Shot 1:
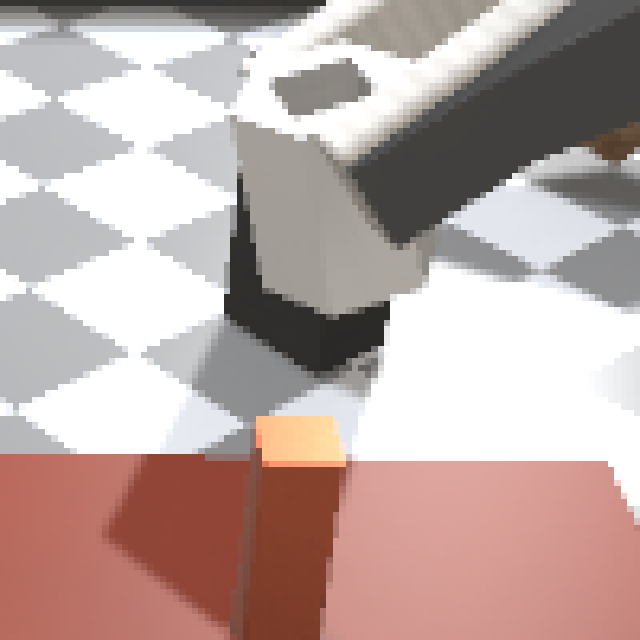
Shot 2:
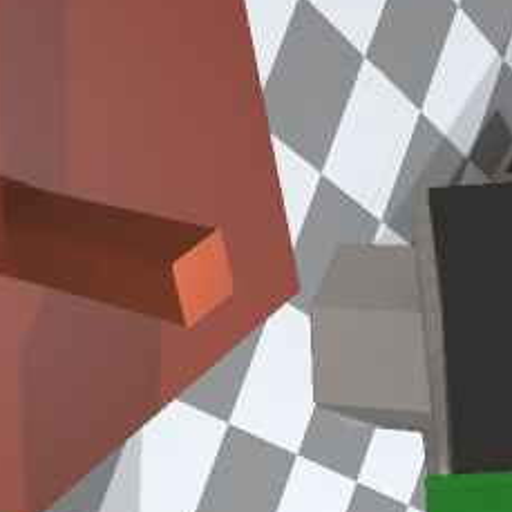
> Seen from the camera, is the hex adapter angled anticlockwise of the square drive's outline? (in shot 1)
Yes
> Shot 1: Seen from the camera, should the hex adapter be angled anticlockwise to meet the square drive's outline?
No
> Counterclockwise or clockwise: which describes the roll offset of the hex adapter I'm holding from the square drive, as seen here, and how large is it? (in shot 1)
Counterclockwise, 9°.
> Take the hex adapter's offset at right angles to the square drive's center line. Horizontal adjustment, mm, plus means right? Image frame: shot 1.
-4 mm
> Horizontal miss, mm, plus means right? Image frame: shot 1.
4 mm
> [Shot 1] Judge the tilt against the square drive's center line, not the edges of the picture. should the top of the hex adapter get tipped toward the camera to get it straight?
no
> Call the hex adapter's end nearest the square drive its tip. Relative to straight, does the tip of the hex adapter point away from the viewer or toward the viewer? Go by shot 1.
away
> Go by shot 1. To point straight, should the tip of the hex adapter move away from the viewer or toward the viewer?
toward
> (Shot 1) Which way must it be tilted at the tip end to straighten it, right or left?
left
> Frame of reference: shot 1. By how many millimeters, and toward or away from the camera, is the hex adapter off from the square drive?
1 mm away from the camera.
